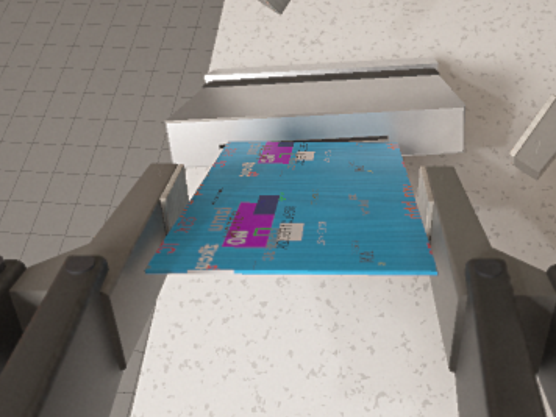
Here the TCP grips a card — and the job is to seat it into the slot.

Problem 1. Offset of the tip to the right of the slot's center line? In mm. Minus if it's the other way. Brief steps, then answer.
Tip at (313, 143), slot at (303, 142)
Gap along the axis ≈ 1.2 mm
Pushed straight in, it lands at (313, 142)
Its miss has a component of 9.3 px right
Scale that way ≈ 3.12 px/mm
Offset = 9.3 / 3.12 = 3.0 mm
Answer: +3.0
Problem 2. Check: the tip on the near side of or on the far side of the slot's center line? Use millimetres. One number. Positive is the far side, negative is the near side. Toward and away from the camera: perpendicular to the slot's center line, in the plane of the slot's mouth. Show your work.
Tip at (313, 143), slot at (303, 142)
Gap along the axis ≈ 1.2 mm
Pushed straight in, it lands at (313, 142)
Its miss has a component of 2.1 px to the near side
Scale that way ≈ 3.0 px/mm
Offset = 2.1 / 3.0 = 0.7 mm
Answer: -0.7
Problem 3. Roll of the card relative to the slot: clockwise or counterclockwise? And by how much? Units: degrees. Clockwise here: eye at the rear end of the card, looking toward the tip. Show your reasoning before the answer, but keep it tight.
Across its tip, its midline runs from (232, 142) to (393, 144)
Matched to the slot, that would run from (233, 147) to (393, 138)
So it's rolled about 4° clockwise
Answer: clockwise, 4°
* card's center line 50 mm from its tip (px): (303, 201)
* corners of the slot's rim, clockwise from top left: (222, 144), (384, 136), (385, 140), (223, 148)
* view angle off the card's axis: 16°
